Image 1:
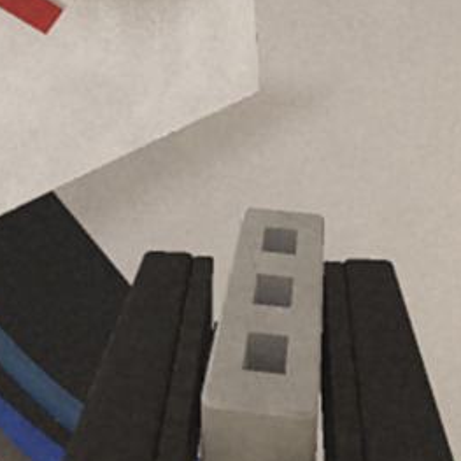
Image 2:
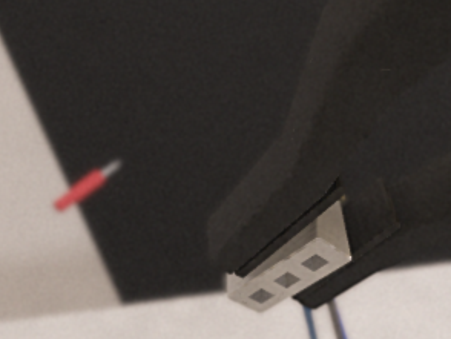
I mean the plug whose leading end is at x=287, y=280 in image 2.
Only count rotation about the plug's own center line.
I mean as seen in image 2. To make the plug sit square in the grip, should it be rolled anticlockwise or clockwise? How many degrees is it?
5° anticlockwise
